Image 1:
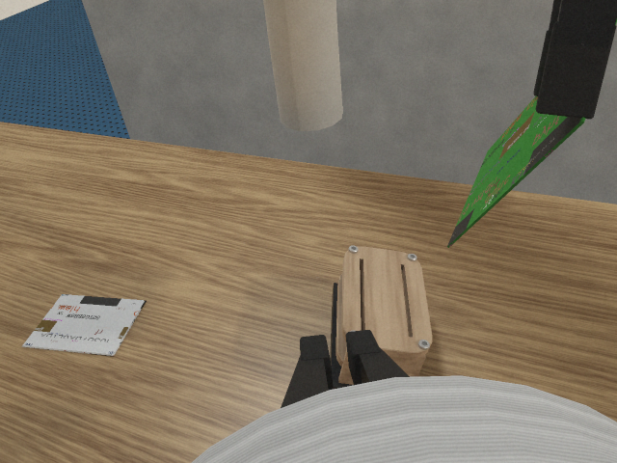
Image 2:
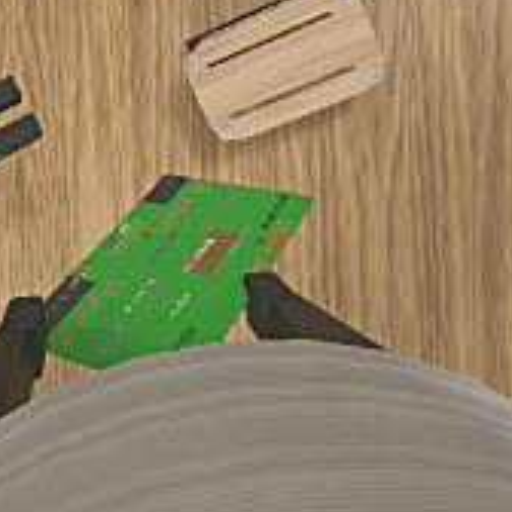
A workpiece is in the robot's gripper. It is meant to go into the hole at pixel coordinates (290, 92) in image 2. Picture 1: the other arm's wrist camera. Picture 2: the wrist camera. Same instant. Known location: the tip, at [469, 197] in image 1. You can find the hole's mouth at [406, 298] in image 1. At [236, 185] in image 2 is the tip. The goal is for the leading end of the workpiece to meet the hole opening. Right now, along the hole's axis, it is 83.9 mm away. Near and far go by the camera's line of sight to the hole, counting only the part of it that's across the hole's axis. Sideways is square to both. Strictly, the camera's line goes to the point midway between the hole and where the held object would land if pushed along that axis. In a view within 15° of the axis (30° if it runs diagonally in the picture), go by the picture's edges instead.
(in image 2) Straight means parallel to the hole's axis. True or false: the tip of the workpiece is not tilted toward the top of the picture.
False

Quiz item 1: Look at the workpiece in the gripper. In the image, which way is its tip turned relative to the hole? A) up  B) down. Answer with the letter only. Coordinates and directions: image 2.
A

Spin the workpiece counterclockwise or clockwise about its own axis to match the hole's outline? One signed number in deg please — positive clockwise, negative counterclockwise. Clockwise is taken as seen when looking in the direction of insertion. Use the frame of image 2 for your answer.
-19

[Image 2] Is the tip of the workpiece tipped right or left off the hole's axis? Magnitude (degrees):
Right, 21 degrees

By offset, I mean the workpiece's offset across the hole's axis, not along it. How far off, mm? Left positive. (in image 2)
16.5 mm

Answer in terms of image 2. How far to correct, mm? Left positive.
-16.5 mm

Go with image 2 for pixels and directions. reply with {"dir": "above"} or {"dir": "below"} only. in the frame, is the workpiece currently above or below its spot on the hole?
{"dir": "below"}

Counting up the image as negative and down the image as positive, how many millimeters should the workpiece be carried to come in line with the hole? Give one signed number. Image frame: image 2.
-13.8 mm

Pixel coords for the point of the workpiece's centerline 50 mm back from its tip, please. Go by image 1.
[534, 129]

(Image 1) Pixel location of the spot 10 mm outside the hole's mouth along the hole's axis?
[410, 285]

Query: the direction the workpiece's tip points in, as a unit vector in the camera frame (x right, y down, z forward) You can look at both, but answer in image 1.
[-0.18, 0.41, 0.90]

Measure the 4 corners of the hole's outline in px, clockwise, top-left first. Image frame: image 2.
[229, 114], [352, 64], [354, 69], [231, 119]

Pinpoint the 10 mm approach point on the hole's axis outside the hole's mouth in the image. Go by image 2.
[290, 98]

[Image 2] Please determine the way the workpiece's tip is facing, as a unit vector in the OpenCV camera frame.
[0.55, -0.50, 0.67]

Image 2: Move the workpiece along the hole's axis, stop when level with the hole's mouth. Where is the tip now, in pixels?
[249, 121]

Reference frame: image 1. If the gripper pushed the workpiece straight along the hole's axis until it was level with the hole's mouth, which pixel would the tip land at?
[418, 328]
